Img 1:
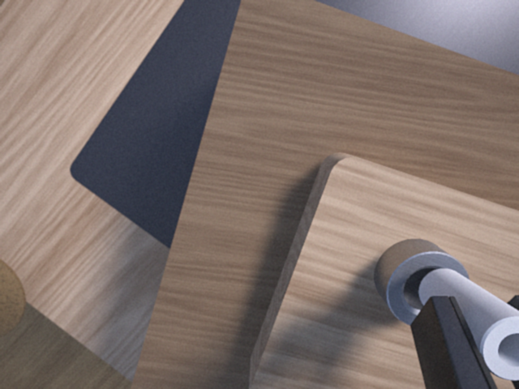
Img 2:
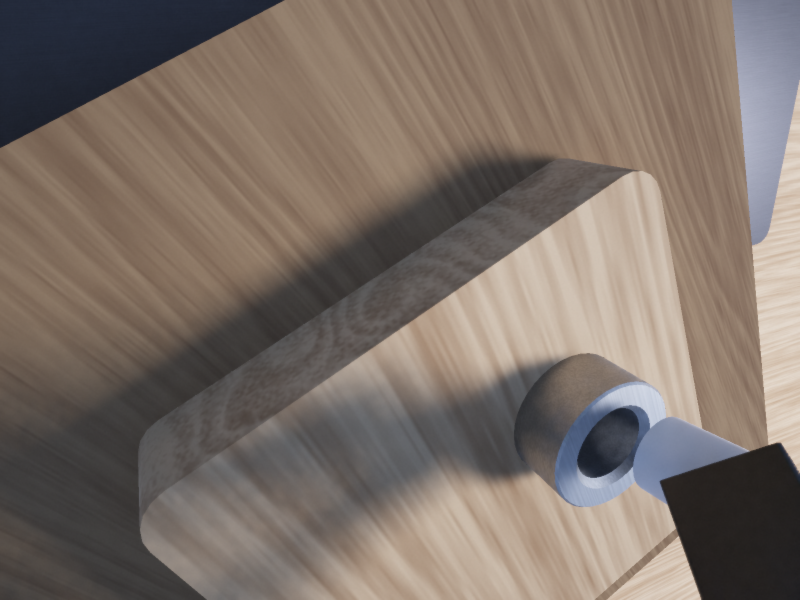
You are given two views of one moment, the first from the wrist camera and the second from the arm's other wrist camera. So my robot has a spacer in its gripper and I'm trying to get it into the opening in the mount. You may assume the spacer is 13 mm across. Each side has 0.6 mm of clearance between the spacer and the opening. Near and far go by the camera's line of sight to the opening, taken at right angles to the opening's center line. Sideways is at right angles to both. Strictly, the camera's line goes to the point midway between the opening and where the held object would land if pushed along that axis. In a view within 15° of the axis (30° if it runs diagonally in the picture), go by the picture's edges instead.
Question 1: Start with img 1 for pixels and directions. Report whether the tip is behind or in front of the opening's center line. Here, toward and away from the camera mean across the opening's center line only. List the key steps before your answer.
Img 1: tip at (442, 291), opening at (428, 291)
Img 2: tip at (661, 453), opening at (614, 447)
Let g be the gap along the axis, d the offset away from img 1's camera, and s the offset downward in img 1
s ≈ -2.8 mm
In img 1 it looks 2.2 mm out along the axis: 0.61 g + 0.79 d + 0.02 s = 2.2
In img 2 it looks 6.1 mm out along the axis: 0.85 g + 0.36 d - 0.38 s = 6.1
Solving: g = 7.0 mm, d = -2.6 mm
So: In front
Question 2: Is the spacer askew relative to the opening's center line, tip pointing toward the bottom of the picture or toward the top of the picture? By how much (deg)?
2° down
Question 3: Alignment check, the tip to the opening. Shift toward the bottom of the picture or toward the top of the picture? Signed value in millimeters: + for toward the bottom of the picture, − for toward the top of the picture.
2.8
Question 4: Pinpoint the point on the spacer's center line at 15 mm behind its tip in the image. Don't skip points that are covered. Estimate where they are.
(475, 317)
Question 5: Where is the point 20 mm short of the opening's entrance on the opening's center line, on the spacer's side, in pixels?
(470, 332)
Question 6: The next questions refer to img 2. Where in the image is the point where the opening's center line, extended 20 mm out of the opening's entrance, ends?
(719, 527)
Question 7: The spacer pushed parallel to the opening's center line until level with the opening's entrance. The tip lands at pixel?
(628, 430)
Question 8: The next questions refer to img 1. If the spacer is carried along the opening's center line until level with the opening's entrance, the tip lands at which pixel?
(430, 279)
